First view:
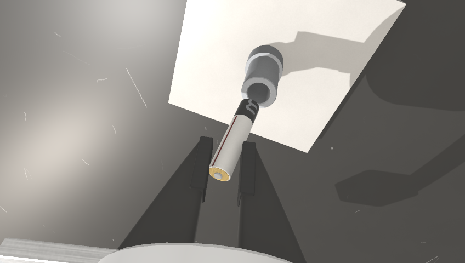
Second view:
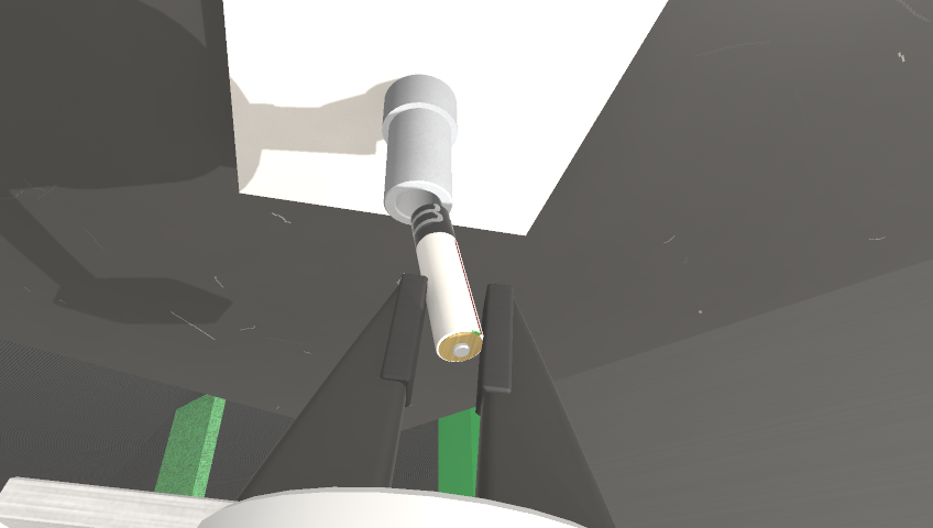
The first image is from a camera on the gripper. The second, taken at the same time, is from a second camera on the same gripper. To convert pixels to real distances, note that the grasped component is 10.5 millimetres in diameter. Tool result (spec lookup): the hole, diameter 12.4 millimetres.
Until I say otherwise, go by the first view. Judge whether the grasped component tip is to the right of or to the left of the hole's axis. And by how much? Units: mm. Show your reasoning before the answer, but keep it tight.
Tip at (249, 105), hole at (258, 93)
Gap along the axis ≈ 7.8 mm
Pushed straight in, it lands at (251, 98)
Its miss has a component of 5.7 px to the left
Scale that way ≈ 1.86 px/mm
Offset = 5.7 / 1.86 = 3.1 mm
So: left, 3.1 mm

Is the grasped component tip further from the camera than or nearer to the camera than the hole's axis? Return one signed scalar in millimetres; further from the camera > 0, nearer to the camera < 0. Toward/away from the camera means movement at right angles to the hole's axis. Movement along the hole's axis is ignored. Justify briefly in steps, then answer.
The first view: tip at (249, 105), hole at (258, 93)
The second view: tip at (429, 218), hole at (418, 205)
Let g be the gap along the axis, d the offset away from the first view's camera, and s the offset to the right in the first view
s ≈ -3.1 mm
In the first view it looks 7.2 mm out along the axis: 0.49 g + 0.87 d + 0.02 s = 7.2
In the second view it looks 3.5 mm out along the axis: 0.76 g - 0.64 d - 0.02 s = 3.5
Solving: g = 7.8 mm, d = 3.9 mm
So: 3.9

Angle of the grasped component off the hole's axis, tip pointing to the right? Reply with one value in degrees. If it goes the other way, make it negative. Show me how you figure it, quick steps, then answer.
Tip at (249, 105)
30 mm back along its center line: (230, 149)
If it were straight, that would be at (241, 141)
The difference has a component of 9.2 px to the left
At about 2.24 px/mm, that's 9.2 / 2.24 = 4.1 mm
Its tail end leans asin(4.1 / 30) = 8° that way, so its tip points to the right
So: 8

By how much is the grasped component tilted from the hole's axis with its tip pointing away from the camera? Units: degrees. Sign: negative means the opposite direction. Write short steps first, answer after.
If it were straight, the grasped component would be seen about 32° from end-on
It's seen about 46° from end-on
Its tail end leans 46 - 32 = 14° further from the camera, so its tip points nearer to the camera
So: -14
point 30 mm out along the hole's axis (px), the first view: (251, 125)
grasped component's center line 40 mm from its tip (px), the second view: (457, 332)
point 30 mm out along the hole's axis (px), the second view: (415, 297)
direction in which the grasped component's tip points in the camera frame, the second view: [-0.19, -0.67, 0.72]
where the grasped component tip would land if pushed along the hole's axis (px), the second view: (430, 196)
